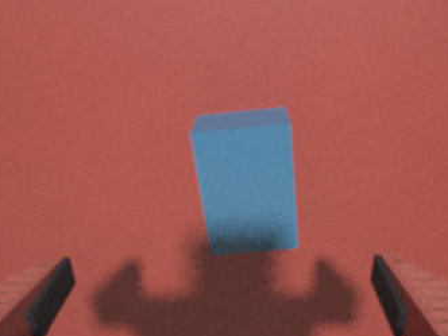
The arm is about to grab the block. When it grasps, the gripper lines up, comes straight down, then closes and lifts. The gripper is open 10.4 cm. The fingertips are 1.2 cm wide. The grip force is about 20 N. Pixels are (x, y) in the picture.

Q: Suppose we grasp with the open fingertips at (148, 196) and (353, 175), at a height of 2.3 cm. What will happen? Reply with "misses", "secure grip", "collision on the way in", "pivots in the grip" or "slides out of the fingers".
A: secure grip
